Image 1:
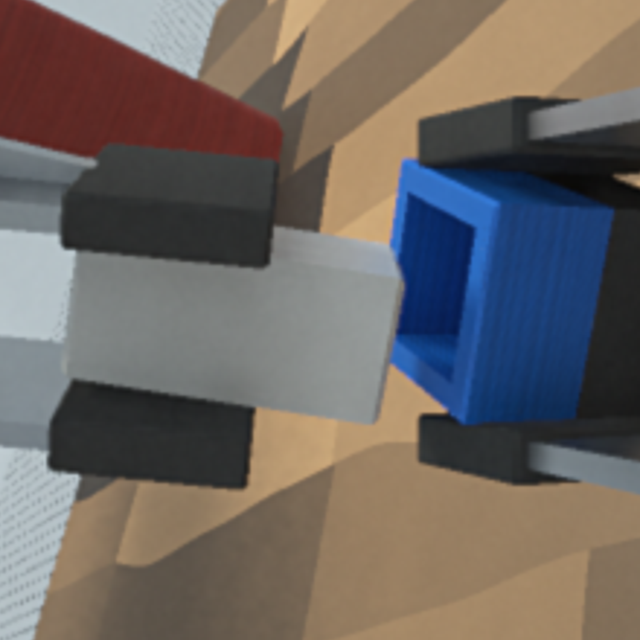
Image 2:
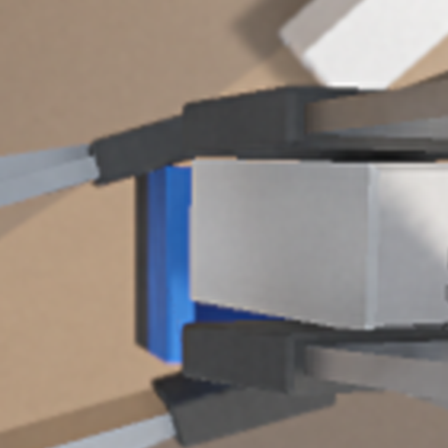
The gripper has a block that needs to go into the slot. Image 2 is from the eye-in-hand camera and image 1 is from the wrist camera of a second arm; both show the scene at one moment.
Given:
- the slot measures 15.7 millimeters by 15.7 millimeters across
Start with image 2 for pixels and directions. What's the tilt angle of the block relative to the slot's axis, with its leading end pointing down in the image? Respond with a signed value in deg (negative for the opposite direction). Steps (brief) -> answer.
Leading end at (247, 228)
30 mm back along its center line: (436, 246)
If it were straight, that would be at (326, 232)
The difference has a component of 14.2 px down in the image
At about 11.61 px/mm, that's 14.2 / 11.61 = 1.2 mm
Its back end leans asin(1.2 / 30) = 2° that way, so its leading end points up in the image
Final answer: -2
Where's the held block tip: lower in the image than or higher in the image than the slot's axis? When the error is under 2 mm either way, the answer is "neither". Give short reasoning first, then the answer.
Leading end at (247, 228), slot at (265, 264)
Gap along the axis ≈ 5.4 mm
Pushed straight in, it lands at (236, 227)
Its miss has a component of 37.3 px up in the image
Scale that way ≈ 9.12 px/mm
Offset = 37.3 / 9.12 = 4.1 mm
Final answer: Higher
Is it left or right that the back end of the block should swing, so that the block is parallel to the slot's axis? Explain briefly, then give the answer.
Leading end at (247, 228)
30 mm back along its center line: (436, 246)
If it were straight, that would be at (326, 232)
The difference has a component of 117.3 px right
At about 11.42 px/mm, that's 117.3 / 11.42 = 10.3 mm
Its back end leans asin(10.3 / 30) = 20° that way, so its leading end points left
Final answer: Left
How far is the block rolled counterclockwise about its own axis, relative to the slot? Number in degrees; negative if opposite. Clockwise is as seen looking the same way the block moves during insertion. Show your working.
Across its leading end, its midline runs from (246, 290) to (248, 165)
Matched to the slot, that would run from (245, 290) to (248, 165)
So it's rolled about 0°
Final answer: 0
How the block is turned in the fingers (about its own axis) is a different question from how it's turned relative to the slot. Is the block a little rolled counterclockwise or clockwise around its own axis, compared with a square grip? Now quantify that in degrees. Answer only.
Counterclockwise, 1°
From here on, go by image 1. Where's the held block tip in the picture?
(387, 332)
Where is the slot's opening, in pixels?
(429, 284)
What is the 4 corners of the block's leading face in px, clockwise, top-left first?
(395, 252), (404, 284), (379, 417), (372, 374)
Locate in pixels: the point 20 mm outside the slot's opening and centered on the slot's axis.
(240, 279)
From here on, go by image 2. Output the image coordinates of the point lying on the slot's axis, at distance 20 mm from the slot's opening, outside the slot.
(314, 272)
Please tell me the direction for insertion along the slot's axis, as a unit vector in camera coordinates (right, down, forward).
[-0.06, -0.03, 1.00]
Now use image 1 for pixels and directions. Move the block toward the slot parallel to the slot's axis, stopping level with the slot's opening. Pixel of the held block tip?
(436, 332)
